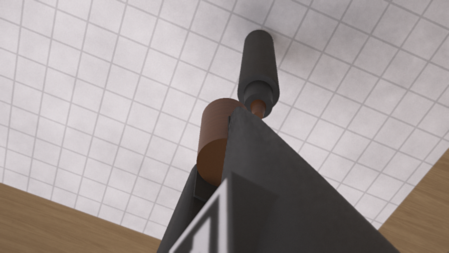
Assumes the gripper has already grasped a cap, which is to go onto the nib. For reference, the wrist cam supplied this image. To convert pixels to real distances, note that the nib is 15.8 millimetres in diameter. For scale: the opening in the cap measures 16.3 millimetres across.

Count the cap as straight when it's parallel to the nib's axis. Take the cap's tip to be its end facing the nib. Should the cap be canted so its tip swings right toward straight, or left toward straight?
Right
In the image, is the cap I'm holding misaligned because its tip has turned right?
No
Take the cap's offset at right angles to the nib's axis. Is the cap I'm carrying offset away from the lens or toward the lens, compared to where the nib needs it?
It's offset toward the lens.
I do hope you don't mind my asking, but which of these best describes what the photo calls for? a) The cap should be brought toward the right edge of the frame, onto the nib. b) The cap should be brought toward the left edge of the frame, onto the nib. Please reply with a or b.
a
